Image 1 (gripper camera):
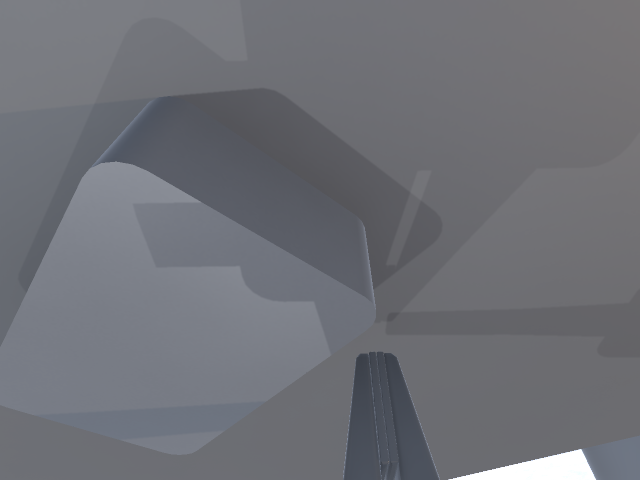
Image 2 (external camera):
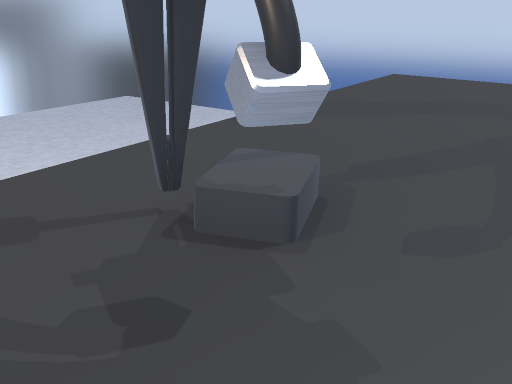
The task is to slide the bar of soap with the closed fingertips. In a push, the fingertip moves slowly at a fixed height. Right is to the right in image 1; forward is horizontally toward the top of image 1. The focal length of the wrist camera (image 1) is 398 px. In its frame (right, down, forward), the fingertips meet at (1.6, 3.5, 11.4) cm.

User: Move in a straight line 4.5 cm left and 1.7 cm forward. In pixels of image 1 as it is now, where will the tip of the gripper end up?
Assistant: (209, 324)

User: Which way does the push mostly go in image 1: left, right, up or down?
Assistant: left

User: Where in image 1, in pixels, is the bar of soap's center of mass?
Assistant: (175, 314)

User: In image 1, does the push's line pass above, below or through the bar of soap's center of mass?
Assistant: Through it

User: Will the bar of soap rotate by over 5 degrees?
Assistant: No
